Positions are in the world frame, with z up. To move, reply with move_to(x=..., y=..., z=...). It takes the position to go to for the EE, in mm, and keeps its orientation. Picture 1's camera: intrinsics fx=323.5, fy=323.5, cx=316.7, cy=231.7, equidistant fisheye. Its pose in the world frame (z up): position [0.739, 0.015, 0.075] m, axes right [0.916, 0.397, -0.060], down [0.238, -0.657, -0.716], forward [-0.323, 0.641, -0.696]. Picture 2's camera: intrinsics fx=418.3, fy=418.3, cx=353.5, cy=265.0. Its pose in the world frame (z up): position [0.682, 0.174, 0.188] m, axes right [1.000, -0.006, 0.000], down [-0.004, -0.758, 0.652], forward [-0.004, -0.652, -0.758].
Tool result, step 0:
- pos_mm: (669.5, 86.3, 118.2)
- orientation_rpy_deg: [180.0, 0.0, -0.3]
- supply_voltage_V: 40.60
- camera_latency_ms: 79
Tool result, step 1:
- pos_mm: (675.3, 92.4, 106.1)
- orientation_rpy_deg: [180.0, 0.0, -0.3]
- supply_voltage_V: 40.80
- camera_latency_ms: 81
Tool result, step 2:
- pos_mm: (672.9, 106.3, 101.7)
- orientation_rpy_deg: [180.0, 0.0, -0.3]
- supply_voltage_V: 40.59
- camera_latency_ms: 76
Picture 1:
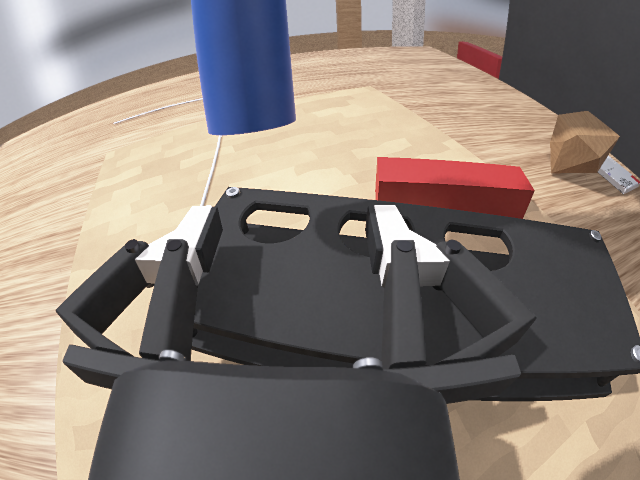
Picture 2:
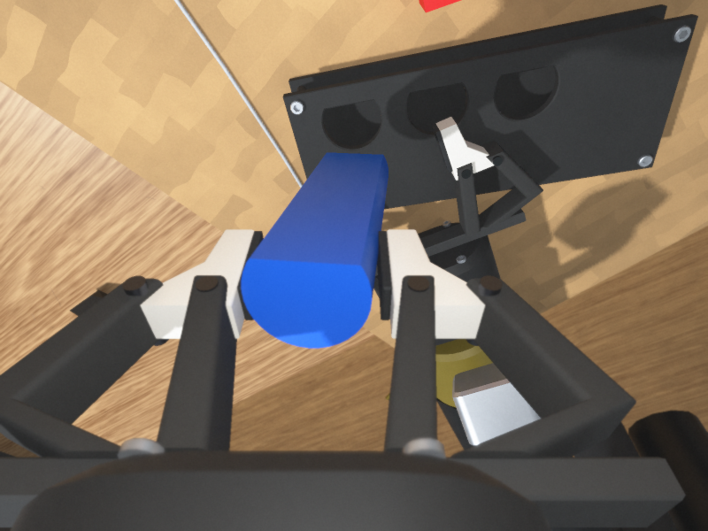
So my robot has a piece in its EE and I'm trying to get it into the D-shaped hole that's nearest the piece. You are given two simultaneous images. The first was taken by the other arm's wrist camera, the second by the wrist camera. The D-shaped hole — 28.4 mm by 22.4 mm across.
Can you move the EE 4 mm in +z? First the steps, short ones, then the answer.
Now at (672.9, 106.3, 101.7)
Move by (0.0, 0.0, 4.0)
x: 672.9 + 0.0 = 672.9
y: 106.3 + 0.0 = 106.3
z: 101.7 + 4.0 = 105.7
Answer: move_to(x=672.9, y=106.3, z=105.7)

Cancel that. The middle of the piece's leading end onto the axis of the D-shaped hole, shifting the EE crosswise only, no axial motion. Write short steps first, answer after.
Now at (672.9, 106.3, 101.7)
Move by (-1.0, 4.3, 0.0)
x: 672.9 - 1.0 = 671.9
y: 106.3 + 4.3 = 110.6
z: 101.7 + 0.0 = 101.7
Answer: move_to(x=671.9, y=110.6, z=101.7)

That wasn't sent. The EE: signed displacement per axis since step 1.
(-2.4, 13.9, -4.4)
